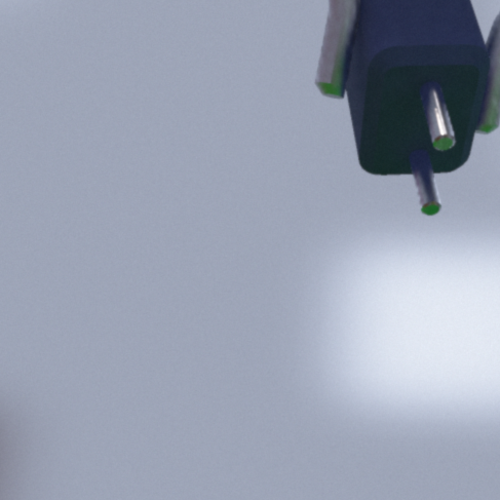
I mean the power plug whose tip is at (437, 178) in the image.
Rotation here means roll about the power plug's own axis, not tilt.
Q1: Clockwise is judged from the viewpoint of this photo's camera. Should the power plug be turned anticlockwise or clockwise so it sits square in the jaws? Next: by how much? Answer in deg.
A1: clockwise, 18 degrees
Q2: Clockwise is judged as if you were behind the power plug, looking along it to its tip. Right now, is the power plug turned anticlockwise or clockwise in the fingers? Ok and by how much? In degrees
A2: clockwise, 18 degrees
